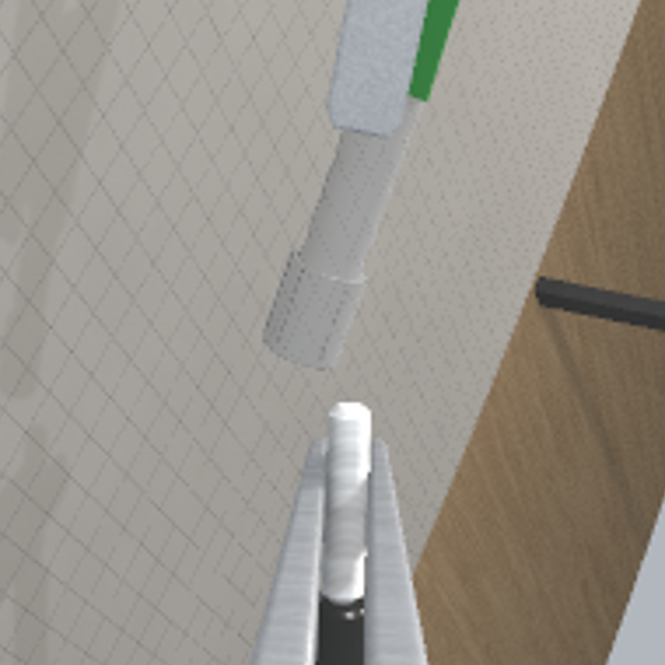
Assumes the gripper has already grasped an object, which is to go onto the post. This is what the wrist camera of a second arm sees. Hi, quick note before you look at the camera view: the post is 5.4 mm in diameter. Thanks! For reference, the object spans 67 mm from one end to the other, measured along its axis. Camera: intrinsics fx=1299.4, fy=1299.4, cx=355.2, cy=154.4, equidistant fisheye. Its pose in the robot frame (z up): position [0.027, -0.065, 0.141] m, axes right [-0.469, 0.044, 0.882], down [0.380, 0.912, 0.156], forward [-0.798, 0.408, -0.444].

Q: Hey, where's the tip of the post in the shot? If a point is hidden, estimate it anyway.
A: (349, 404)
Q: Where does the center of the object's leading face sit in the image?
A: (298, 351)
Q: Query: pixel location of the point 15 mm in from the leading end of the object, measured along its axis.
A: (338, 240)
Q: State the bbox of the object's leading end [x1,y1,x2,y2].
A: [261, 333, 335, 369]
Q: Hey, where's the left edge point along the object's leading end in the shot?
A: (261, 338)
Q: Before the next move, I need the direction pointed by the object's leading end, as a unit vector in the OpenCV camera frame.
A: [-0.33, 0.93, 0.18]
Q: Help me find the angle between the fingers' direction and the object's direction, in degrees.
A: 13
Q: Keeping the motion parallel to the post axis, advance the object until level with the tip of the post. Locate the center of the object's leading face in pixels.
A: (297, 403)
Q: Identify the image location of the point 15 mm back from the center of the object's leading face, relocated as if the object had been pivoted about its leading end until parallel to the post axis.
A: (302, 230)
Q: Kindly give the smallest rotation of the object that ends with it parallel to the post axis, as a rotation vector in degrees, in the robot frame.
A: [17, -7, 1]
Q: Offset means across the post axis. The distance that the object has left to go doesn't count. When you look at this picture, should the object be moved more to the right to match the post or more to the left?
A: right
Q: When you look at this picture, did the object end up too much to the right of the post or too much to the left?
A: left
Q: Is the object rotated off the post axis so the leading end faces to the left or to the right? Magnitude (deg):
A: 17° left
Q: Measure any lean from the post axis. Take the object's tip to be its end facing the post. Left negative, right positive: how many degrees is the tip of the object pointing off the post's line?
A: -17°
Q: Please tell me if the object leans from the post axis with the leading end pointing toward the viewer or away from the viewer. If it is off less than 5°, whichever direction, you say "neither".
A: away
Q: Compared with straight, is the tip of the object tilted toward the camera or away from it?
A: The tip is tilted 8° away from the camera.
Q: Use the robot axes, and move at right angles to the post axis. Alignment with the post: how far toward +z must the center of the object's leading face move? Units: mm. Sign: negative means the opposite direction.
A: 6
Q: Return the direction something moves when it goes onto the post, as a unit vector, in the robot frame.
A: [0.35, 0.93, 0.10]
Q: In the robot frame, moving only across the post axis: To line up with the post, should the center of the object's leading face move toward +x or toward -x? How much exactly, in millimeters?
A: 3 mm -x
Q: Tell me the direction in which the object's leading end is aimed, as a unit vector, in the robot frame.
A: [0.36, 0.90, -0.23]
